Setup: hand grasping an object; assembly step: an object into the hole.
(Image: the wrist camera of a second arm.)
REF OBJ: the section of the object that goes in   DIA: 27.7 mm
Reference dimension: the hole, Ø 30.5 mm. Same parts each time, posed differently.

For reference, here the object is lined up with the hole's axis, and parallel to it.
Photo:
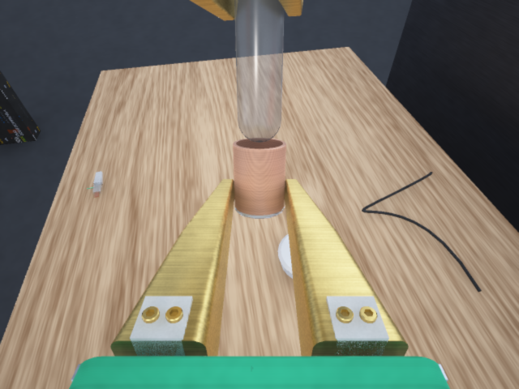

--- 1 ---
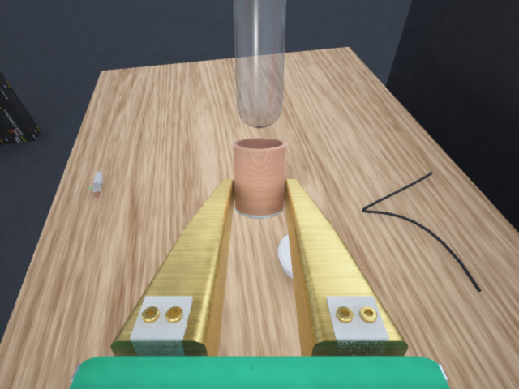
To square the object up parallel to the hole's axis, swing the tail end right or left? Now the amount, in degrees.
0°
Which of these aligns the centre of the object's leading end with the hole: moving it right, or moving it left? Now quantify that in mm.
right, 0.1 mm
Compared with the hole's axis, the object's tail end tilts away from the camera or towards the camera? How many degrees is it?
towards, 2°
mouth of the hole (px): (259, 143)

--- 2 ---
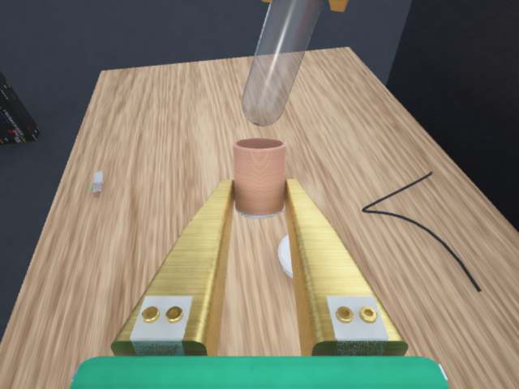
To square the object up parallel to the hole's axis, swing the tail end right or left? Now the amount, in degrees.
left, 19°
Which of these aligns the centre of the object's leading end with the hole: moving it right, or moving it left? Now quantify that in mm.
right, 2.1 mm
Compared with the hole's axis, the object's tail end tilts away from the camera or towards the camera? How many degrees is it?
towards, 4°
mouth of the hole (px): (259, 143)

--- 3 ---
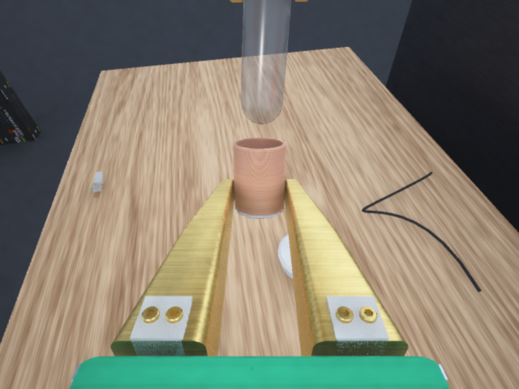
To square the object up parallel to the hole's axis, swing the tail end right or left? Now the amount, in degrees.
left, 3°
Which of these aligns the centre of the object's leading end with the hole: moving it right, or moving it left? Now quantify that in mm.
left, 0.8 mm
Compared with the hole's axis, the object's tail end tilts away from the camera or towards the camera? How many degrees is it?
towards, 1°
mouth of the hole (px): (259, 143)

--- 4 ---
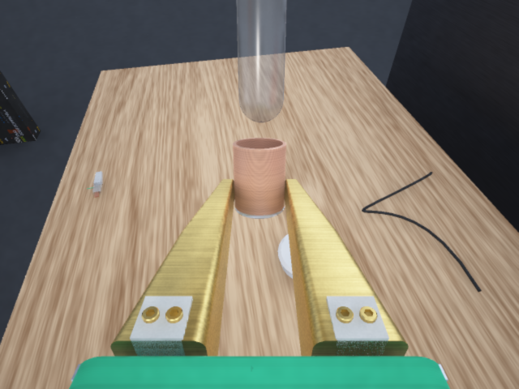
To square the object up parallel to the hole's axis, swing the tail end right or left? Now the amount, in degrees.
0°
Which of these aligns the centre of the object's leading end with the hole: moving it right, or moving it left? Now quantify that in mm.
left, 1.1 mm
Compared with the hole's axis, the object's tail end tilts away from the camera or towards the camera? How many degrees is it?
0°
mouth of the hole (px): (259, 143)

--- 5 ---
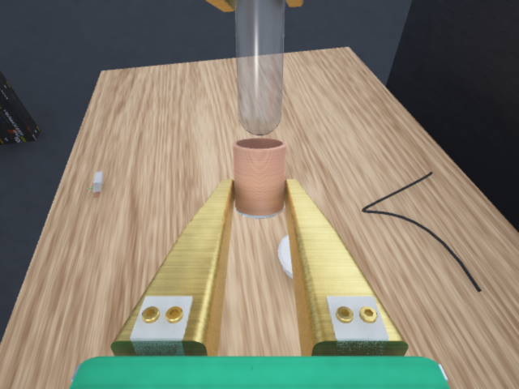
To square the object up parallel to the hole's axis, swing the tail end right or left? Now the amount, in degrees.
0°
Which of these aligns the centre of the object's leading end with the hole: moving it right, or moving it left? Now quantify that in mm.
left, 0.2 mm
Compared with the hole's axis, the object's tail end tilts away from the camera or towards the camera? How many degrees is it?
0°
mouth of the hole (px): (259, 143)

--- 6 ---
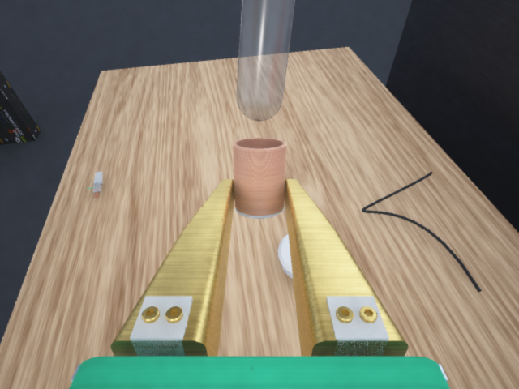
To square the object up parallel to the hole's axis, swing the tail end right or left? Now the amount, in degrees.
left, 6°
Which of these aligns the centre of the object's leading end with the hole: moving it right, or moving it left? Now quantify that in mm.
right, 1.3 mm
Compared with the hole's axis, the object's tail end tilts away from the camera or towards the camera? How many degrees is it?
towards, 2°
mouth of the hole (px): (259, 143)

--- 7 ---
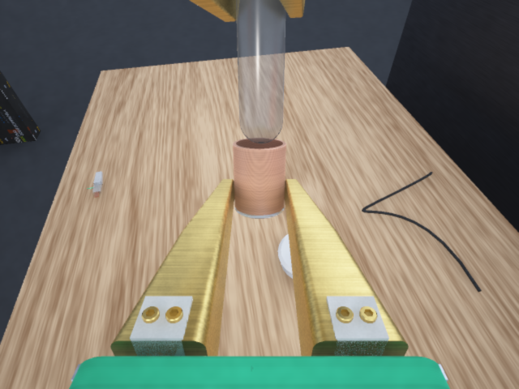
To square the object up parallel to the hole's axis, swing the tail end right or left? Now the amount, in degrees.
0°
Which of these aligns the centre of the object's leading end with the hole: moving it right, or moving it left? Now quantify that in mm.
left, 1.2 mm
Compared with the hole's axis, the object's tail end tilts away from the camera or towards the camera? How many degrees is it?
0°
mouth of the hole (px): (259, 143)
